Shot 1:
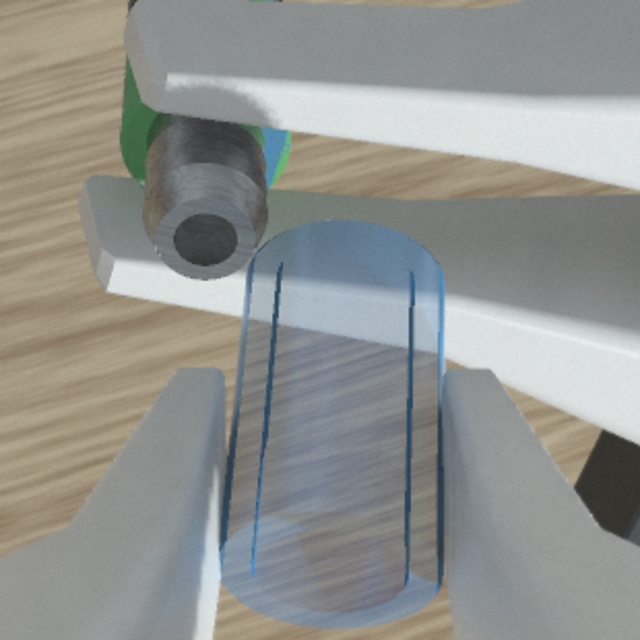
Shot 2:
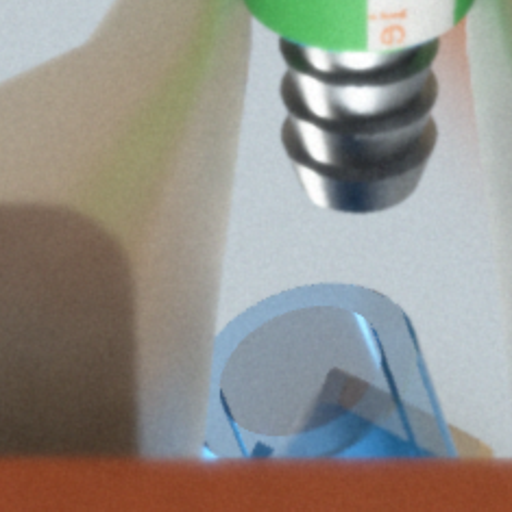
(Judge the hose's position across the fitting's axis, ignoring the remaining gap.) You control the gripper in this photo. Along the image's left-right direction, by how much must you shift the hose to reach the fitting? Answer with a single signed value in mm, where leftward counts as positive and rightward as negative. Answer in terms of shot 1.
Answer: +12.2 mm
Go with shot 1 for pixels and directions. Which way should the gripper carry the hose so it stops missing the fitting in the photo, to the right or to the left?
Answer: It should carry it to the left.
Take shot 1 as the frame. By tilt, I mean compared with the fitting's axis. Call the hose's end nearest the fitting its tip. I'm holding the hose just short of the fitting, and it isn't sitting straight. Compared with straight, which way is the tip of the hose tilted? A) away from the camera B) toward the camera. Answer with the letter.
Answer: B
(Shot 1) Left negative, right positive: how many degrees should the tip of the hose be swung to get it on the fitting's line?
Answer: -6°
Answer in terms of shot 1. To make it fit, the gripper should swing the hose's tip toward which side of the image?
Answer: Left
